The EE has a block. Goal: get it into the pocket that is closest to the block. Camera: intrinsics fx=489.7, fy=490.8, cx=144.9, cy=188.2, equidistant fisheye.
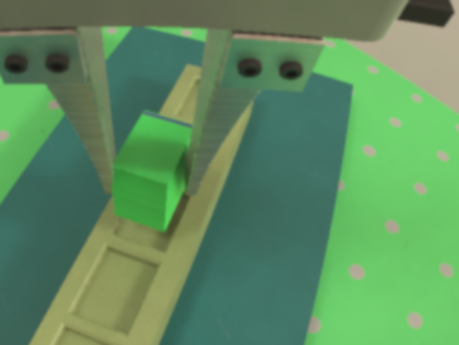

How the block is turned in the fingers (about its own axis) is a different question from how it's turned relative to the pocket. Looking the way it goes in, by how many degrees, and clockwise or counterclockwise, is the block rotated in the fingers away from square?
It's rotated 21° clockwise away from square.

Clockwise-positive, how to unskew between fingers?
-21°

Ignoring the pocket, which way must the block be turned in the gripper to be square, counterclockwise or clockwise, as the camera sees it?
It must be turned counterclockwise in the gripper.
